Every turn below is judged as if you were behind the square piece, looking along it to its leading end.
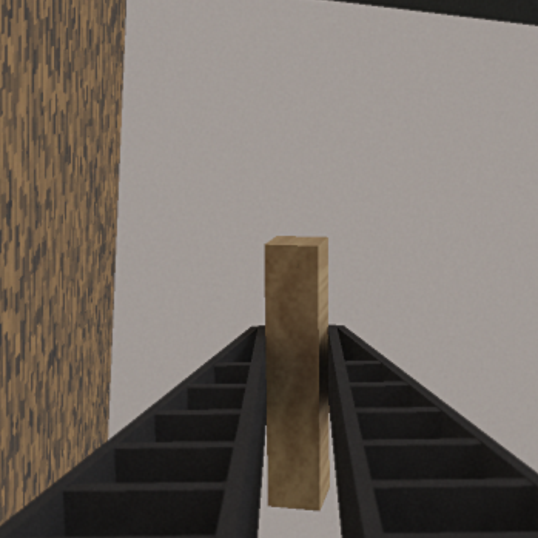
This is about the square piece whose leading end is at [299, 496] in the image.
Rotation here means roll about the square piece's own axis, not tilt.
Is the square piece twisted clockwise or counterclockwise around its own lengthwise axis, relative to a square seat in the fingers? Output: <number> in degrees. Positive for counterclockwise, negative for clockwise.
-12
